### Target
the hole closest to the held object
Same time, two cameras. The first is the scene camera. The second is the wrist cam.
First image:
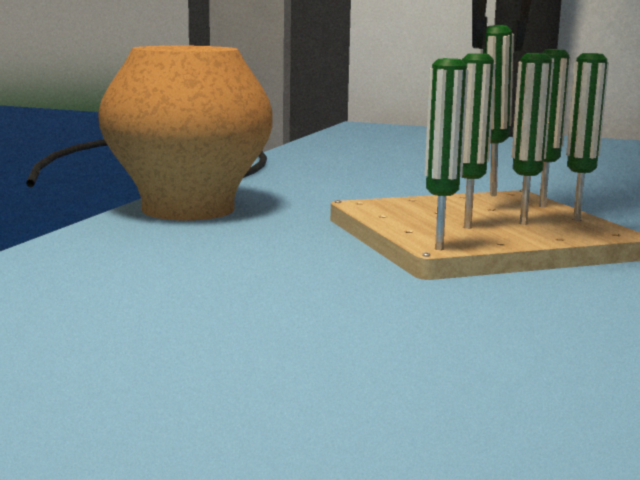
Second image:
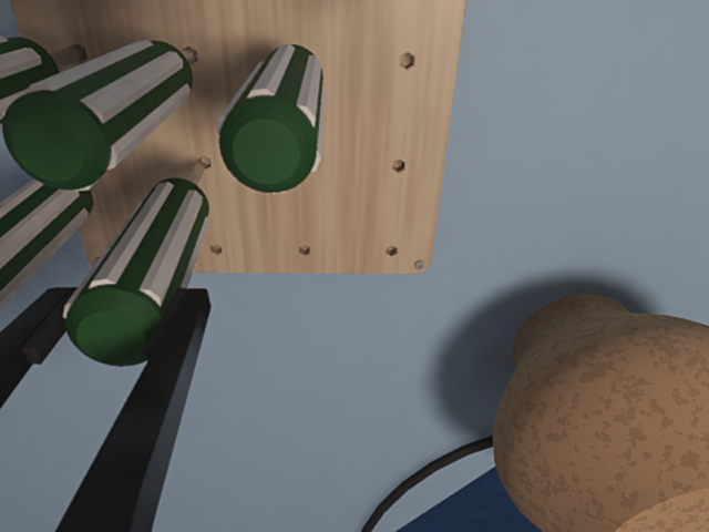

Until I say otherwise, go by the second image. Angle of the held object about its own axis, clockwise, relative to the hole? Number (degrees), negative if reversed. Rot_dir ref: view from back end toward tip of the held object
-2
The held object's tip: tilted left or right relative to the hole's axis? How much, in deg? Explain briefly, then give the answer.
Tip at x=198, y=168
50 mm back along its center line: x=172, y=218
If it were straight, that would be at x=158, y=228
The difference has a component of 15.3 px right
At about 3.44 px/mm, that's 15.3 / 3.44 = 4.4 mm
Its back end leans asin(4.4 / 50) = 5° that way, so its tip points left
Answer: Left, 5 degrees
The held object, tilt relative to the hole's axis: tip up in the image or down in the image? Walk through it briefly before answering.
Tip at x=198, y=168
50 mm back along its center line: x=172, y=218
If it were straight, that would be at x=158, y=228
The difference has a component of 9.3 px up in the image
At about 3.15 px/mm, that's 9.3 / 3.15 = 3.0 mm
Its back end leans asin(3.0 / 50) = 3° that way, so its tip points down in the image
Answer: Down
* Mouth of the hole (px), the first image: x=491, y=209
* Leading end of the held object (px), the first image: x=493, y=195
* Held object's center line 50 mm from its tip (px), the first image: x=495, y=120
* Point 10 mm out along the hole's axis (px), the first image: x=492, y=194
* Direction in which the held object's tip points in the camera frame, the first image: [0.05, 0.94, 0.34]
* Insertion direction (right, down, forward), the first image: [-0.02, 0.97, 0.26]
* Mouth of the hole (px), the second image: x=204, y=163
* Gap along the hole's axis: 9.7 mm
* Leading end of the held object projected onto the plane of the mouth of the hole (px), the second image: x=203, y=160
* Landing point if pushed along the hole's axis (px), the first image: x=492, y=210
